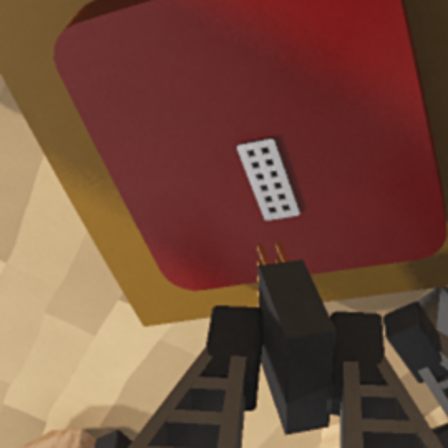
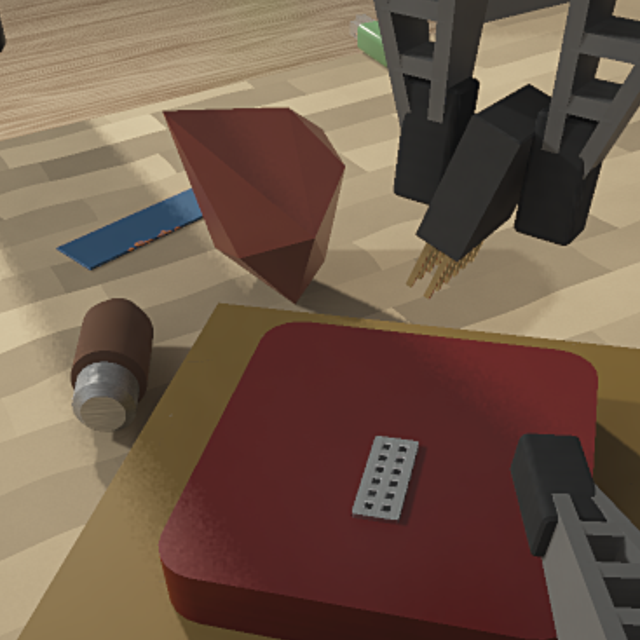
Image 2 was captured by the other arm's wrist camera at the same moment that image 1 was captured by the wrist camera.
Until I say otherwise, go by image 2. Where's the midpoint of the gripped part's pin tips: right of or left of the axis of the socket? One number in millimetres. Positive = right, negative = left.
8
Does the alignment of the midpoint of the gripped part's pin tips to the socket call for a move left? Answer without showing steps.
Yes
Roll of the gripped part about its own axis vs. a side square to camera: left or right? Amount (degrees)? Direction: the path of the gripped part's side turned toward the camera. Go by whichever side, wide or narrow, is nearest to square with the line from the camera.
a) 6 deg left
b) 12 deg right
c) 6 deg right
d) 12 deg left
d
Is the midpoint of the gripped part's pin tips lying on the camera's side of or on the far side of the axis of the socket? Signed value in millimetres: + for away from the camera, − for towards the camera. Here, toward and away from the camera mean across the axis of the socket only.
5
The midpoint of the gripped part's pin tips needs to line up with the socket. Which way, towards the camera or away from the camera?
Towards
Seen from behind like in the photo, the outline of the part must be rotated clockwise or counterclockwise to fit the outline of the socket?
counterclockwise
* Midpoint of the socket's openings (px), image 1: [269, 181]
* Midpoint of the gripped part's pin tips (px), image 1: [268, 282]
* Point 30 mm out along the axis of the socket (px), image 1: [251, 264]
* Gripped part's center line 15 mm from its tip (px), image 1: [287, 331]
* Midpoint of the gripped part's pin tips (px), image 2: [440, 272]
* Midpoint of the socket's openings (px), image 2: [386, 475]
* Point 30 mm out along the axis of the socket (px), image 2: [388, 352]
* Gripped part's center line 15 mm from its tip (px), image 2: [480, 196]
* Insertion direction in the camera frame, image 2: [0.05, 0.73, 0.69]
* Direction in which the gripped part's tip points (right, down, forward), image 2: [-0.31, 0.64, 0.70]
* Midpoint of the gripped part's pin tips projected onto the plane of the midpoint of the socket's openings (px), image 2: [428, 460]
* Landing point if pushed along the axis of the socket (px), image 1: [291, 155]
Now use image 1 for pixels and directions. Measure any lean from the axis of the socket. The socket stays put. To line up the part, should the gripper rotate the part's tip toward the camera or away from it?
Rotate the tip 11° toward the camera.
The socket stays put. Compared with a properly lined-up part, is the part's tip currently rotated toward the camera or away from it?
The tip is rotated 11° away from the camera.
